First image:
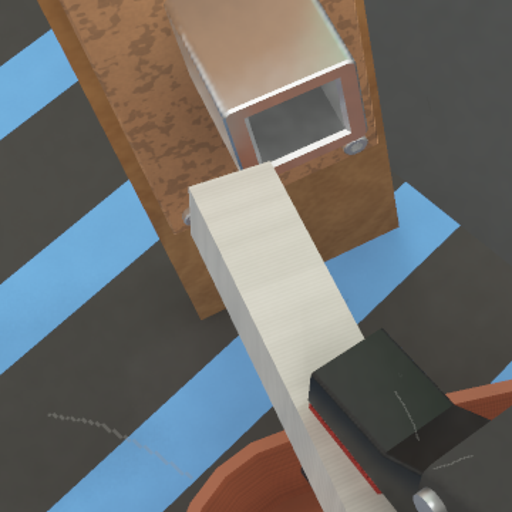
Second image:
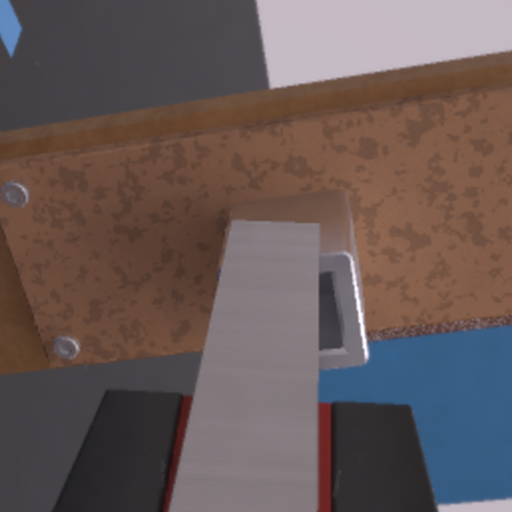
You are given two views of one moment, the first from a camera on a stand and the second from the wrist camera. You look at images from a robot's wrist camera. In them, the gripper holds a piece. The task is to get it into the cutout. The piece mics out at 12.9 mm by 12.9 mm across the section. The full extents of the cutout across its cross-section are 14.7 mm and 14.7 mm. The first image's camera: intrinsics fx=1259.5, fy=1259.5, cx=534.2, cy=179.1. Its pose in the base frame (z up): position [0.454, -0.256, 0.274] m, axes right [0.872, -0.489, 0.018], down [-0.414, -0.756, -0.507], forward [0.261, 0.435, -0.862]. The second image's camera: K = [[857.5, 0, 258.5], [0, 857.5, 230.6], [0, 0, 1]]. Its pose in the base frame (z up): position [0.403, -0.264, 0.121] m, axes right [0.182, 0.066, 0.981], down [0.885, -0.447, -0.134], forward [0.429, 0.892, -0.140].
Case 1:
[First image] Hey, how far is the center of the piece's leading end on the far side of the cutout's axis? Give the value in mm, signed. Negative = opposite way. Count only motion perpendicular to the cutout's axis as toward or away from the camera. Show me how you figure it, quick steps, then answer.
The first image: tip at (230, 198), cutout at (300, 126)
The second image: tip at (274, 260), cutout at (293, 318)
Let g be the gap along the axis, d the offset away from the first image's camera, and s the offset to the right in the first image
s ≈ -14.7 mm
In the first image it looks 4.7 mm out along the axis: 0.84 g + 0.55 d + 0.02 s = 4.7
In the second image it looks -3.3 mm across the axis (right is positive): -0.95 d + 0.3 s = -3.3
Solving: g = 6.7 mm, d = -1.2 mm
So: -1.2
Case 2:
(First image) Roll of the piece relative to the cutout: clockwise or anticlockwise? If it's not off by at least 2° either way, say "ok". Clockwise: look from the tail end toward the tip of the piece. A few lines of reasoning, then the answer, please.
Across its tip, its midline runs from (189, 211) to (269, 185)
Matched to the cutout, that would run from (190, 215) to (268, 180)
So it's rolled about 11° clockwise
So: clockwise
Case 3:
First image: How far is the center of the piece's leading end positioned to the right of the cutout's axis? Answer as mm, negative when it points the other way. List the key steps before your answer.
Tip at (230, 198), cutout at (300, 126)
Gap along the axis ≈ 6.8 mm
Pushed straight in, it lands at (213, 164)
Its miss has a component of 94.8 px to the left
Scale that way ≈ 6.43 px/mm
Offset = 94.8 / 6.43 = 14.7 mm
So: -14.7
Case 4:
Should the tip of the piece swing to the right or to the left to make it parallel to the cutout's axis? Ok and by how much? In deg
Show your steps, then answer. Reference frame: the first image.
Tip at (230, 198)
50 mm back along its center line: (370, 476)
If it were straight, that would be at (370, 476)
The difference has a component of 0.0 px to the left
At about 7.48 px/mm, that's 0.0 / 7.48 = 0.0 mm
Its tail end leans asin(0.0 / 50) = 0° that way
So: 0°
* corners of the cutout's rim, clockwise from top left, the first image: (249, 119), (336, 81), (347, 132), (265, 168)
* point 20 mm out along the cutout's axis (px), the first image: (353, 222)
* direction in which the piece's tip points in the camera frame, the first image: [-0.49, -0.76, 0.43]
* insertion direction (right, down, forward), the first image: [-0.49, -0.76, 0.43]
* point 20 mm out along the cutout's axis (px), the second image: (289, 393)
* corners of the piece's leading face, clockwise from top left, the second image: (232, 220), (319, 223), (315, 298), (232, 295)
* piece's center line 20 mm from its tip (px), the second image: (266, 333)
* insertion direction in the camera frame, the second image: [0.07, -0.45, 0.89]
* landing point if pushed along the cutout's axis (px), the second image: (276, 239)
